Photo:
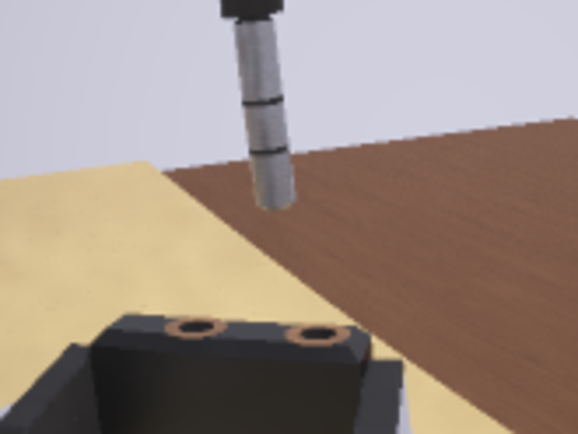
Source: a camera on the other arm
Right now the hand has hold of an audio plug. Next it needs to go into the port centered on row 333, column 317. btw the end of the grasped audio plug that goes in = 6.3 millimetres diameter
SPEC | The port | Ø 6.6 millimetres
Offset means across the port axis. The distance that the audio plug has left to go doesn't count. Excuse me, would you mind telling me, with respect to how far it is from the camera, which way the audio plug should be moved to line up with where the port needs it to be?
Farther from the camera
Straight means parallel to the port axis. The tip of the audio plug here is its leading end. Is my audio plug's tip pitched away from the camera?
Yes.
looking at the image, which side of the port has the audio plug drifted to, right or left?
left
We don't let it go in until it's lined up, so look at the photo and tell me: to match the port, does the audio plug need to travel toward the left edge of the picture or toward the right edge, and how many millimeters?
Toward the right edge, 5.9 mm
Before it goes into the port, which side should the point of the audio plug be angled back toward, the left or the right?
It should be angled back toward the left.
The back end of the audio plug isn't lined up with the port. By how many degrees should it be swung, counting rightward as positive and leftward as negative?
+6°
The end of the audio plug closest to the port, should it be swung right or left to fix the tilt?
It should be swung left.
